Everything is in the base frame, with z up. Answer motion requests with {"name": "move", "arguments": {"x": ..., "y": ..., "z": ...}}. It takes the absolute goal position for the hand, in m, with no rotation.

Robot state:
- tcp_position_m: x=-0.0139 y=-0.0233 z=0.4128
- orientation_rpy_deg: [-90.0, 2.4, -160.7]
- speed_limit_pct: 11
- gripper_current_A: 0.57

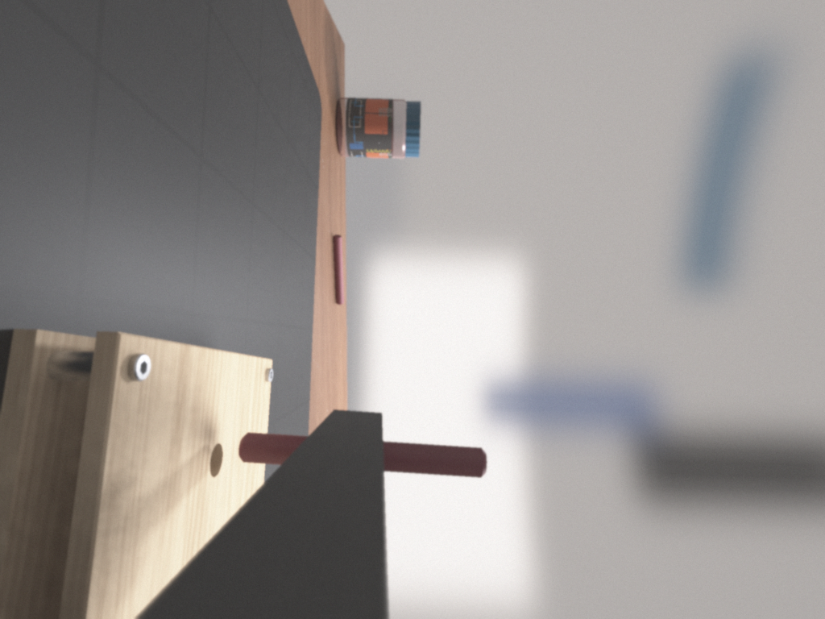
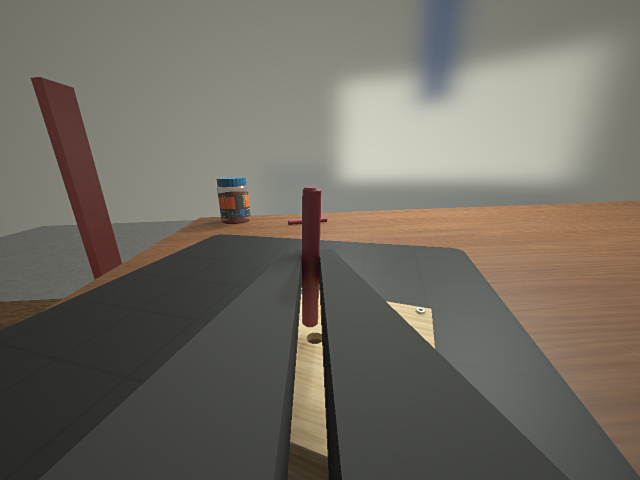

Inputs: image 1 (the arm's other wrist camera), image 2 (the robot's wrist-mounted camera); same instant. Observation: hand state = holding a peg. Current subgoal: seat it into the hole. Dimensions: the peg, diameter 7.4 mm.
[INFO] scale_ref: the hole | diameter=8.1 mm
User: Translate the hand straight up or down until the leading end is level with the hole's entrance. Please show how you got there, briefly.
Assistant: Now at x=-0.0139 y=-0.0233 z=0.4128
Move by x=0.0000 y=0.0000 z=-0.0054
x: -0.0139 + 0.0000 = -0.0139
y: -0.0233 + 0.0000 = -0.0233
z: 0.4128 - 0.0054 = 0.4074
Answer: {"name": "move", "arguments": {"x": -0.0139, "y": -0.0233, "z": 0.4074}}
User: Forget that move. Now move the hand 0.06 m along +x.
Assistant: {"name": "move", "arguments": {"x": 0.0461, "y": -0.0233, "z": 0.4128}}
